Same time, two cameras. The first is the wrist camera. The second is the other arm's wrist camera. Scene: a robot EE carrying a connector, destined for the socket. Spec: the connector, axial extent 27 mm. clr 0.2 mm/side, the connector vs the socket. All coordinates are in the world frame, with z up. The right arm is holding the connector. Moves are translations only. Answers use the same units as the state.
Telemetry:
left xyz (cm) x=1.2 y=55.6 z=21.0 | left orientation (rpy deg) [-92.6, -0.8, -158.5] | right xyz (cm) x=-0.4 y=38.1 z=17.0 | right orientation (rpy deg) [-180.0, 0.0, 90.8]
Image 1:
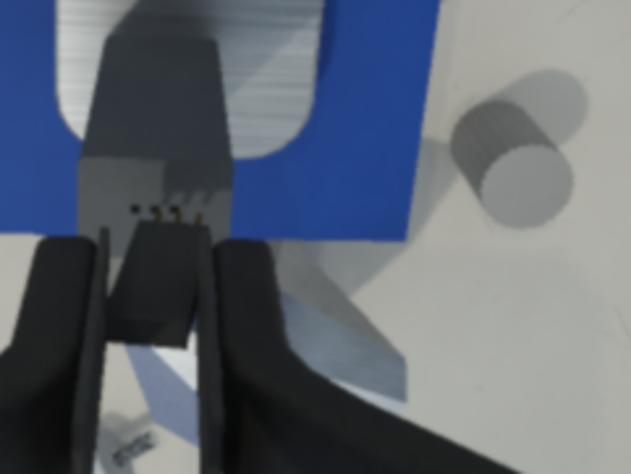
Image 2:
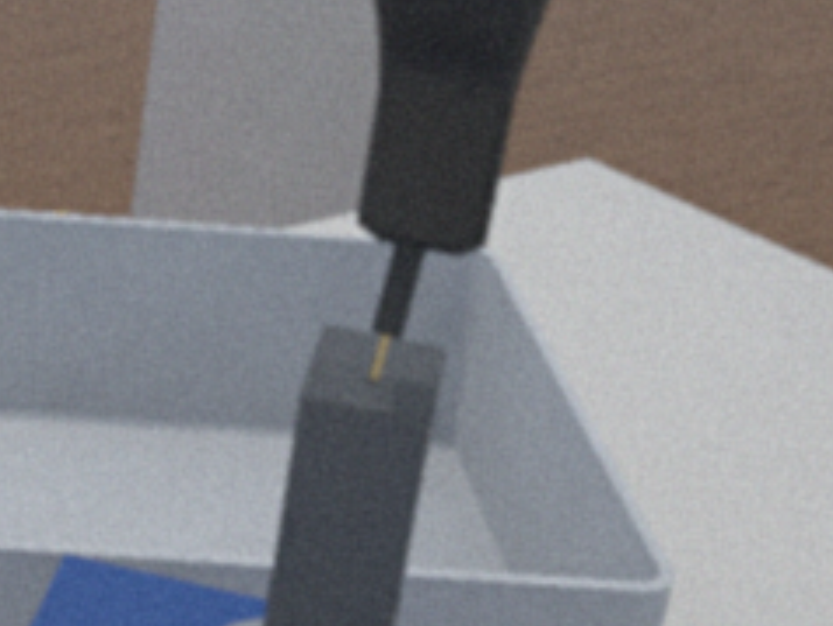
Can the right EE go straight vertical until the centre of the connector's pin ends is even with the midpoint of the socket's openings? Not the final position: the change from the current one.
x=0.0 y=0.0 z=-0.2

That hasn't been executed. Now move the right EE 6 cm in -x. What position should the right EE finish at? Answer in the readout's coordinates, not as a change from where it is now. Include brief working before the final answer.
Now at x=-0.4 y=38.1 z=17.0
Move by x=-6.0 y=0.0 z=0.0
x: -0.4 - 6.0 = -6.4
y: 38.1 + 0.0 = 38.1
z: 17.0 + 0.0 = 17.0
Answer: x=-6.4 y=38.1 z=17.0
